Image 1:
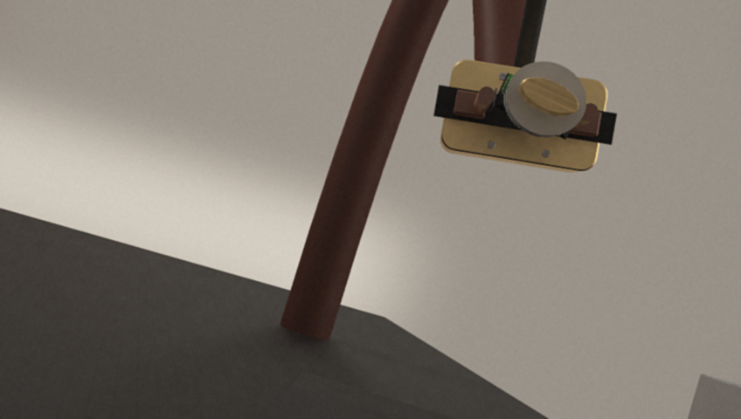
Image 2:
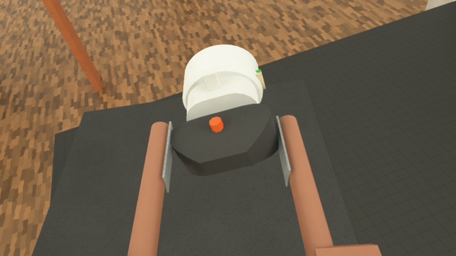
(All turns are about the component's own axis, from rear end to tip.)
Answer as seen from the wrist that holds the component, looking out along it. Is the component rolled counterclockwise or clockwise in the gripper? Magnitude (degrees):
Counterclockwise, 16°

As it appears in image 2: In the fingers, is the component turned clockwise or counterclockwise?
Counterclockwise
